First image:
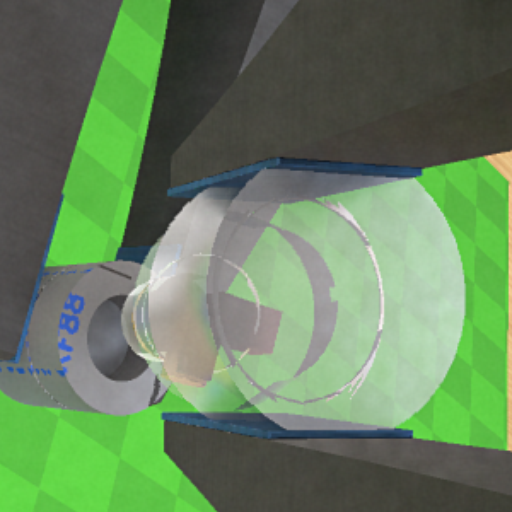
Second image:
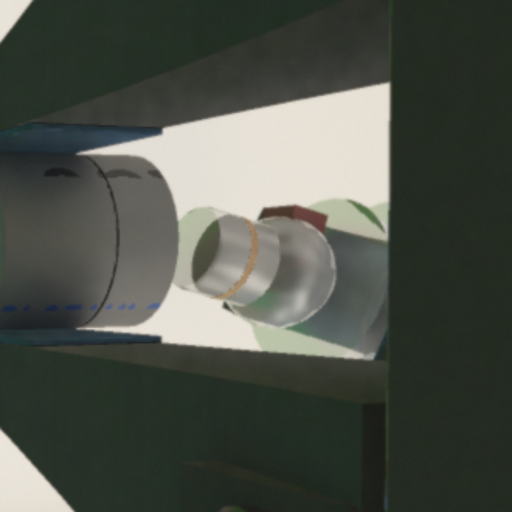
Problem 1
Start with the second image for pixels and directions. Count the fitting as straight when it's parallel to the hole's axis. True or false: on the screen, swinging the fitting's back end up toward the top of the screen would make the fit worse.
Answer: False
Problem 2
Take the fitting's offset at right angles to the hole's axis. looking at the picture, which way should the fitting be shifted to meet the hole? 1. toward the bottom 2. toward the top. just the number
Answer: 2
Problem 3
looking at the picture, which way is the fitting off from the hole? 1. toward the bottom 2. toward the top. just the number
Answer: 1
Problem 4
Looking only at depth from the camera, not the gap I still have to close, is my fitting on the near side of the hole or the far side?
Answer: It's on the near side.
